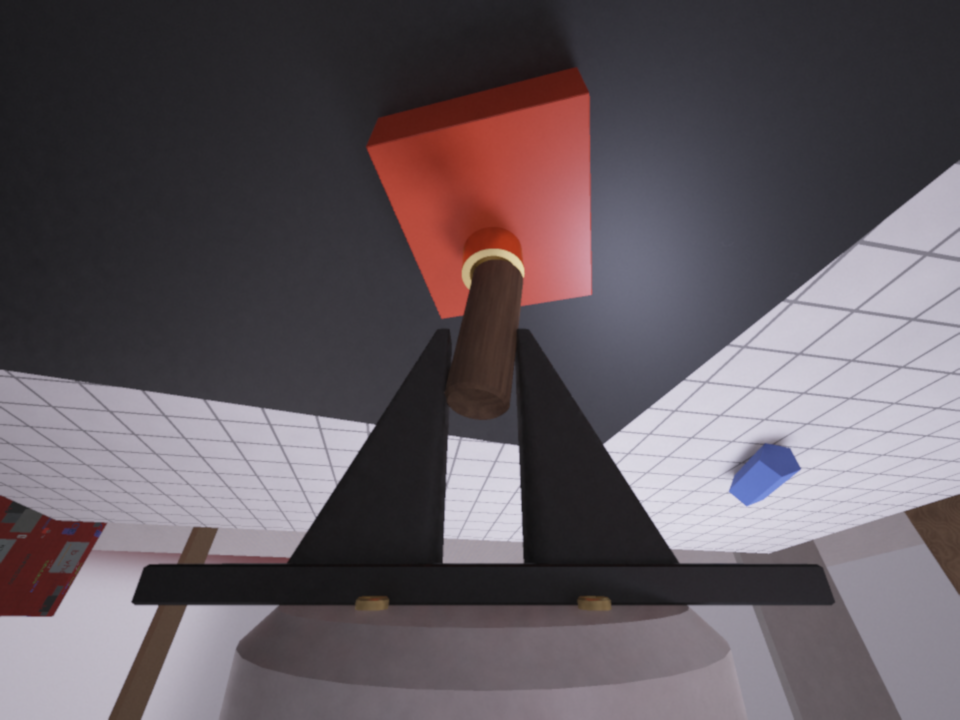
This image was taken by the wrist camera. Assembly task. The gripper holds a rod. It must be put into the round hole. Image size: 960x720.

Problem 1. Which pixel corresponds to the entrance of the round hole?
[492, 274]
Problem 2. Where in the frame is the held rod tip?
[498, 278]
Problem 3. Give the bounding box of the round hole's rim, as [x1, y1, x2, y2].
[469, 255, 516, 292]
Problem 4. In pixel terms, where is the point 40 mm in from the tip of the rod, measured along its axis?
[478, 391]
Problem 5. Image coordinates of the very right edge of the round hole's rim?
[516, 273]
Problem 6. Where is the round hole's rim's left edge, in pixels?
[469, 275]
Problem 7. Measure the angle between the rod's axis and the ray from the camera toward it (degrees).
40°
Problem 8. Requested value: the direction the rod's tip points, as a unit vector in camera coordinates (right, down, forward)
[0.14, -0.76, 0.63]
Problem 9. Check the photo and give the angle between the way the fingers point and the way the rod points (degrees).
14°
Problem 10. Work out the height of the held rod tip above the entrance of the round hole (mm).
10.4 mm
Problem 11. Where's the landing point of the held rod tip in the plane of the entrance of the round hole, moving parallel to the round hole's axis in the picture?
[497, 256]
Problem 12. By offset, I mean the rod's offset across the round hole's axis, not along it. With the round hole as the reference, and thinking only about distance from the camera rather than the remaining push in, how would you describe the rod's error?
Closer to the camera than the target
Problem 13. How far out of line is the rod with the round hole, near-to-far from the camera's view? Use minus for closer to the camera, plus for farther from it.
-7.4 mm
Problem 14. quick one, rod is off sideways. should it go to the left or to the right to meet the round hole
to the left
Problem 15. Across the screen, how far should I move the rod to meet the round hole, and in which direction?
1.6 mm to the left
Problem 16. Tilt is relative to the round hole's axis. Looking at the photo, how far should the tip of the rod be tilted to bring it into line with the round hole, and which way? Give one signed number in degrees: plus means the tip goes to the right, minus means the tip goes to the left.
-8°
